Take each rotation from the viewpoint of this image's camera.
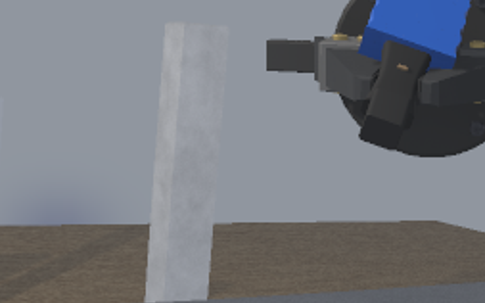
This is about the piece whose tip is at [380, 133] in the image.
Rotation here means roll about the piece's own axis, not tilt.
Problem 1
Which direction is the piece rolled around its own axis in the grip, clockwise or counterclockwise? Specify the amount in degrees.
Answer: 19° clockwise
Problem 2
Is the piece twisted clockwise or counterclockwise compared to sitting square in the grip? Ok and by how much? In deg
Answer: 19° clockwise
